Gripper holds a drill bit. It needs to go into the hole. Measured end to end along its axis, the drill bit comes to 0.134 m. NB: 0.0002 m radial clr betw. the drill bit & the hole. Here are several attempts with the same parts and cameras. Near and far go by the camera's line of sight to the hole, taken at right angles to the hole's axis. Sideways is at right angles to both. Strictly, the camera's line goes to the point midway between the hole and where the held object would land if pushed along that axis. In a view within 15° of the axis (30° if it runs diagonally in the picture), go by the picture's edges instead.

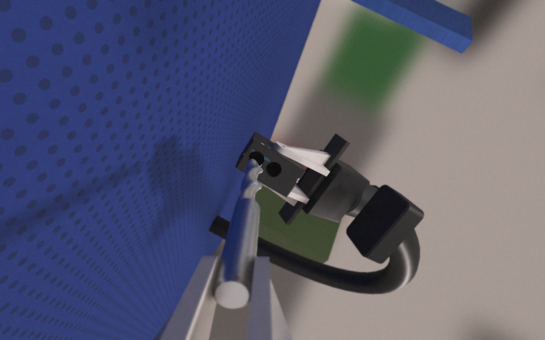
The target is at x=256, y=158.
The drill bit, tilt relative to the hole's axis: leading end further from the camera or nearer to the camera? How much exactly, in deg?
0°
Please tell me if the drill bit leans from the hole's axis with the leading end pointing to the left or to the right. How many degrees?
0°
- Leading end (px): x=255, y=165

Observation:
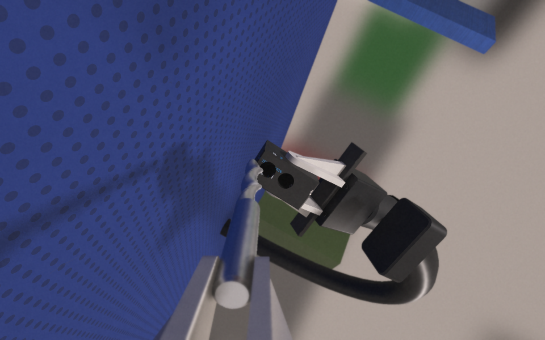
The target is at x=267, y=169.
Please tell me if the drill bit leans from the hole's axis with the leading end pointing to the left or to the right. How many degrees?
3° left
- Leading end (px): x=255, y=165

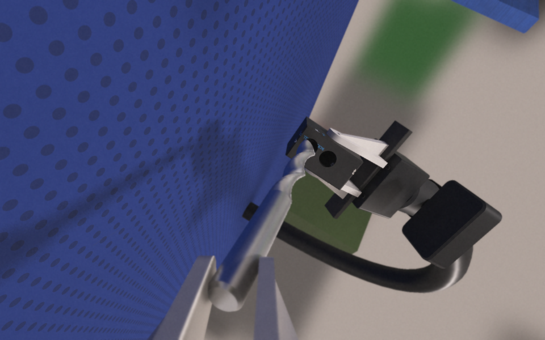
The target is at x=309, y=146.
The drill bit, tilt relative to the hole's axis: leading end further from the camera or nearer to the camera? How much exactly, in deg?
4° nearer
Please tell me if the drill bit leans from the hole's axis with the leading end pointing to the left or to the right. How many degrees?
13° right
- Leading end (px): x=308, y=147

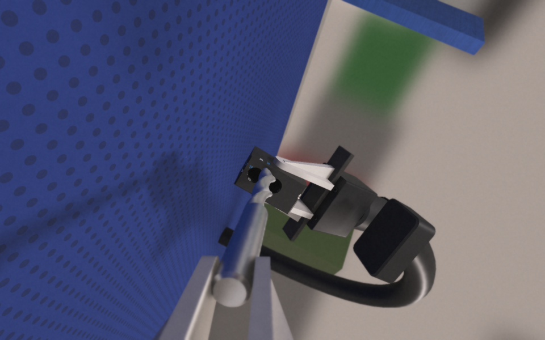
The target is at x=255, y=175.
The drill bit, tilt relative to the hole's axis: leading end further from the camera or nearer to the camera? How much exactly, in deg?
1° further
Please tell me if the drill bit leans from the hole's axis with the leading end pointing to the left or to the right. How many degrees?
3° right
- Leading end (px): x=268, y=174

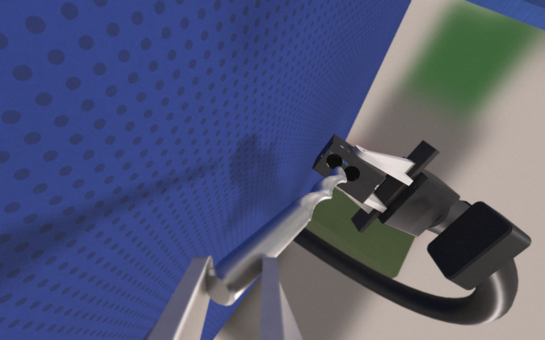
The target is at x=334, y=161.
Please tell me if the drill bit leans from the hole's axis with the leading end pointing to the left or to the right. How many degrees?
15° right
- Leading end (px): x=341, y=174

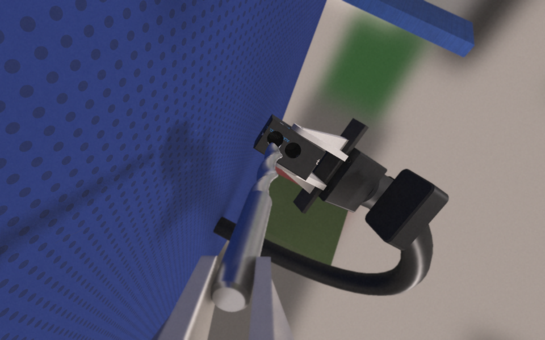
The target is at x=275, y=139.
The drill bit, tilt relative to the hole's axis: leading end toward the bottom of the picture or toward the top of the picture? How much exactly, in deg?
8° up
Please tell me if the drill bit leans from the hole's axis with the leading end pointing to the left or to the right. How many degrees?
7° right
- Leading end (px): x=275, y=150

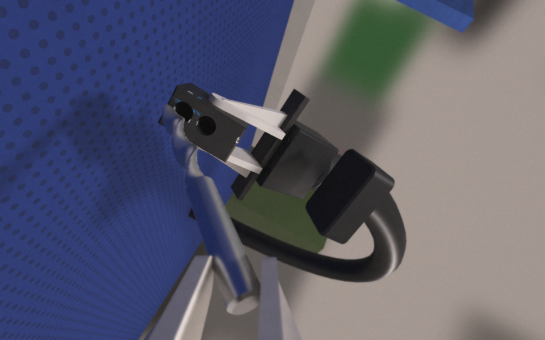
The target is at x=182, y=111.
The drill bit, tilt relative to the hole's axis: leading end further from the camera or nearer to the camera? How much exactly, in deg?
17° further
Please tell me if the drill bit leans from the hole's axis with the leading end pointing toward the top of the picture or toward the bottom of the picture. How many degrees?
28° up
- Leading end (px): x=170, y=111

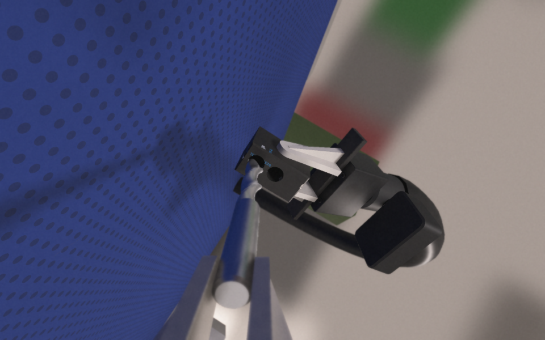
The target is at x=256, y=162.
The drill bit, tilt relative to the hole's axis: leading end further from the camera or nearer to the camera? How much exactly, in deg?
13° further
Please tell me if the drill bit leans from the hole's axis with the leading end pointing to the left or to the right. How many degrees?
3° left
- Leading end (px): x=255, y=165
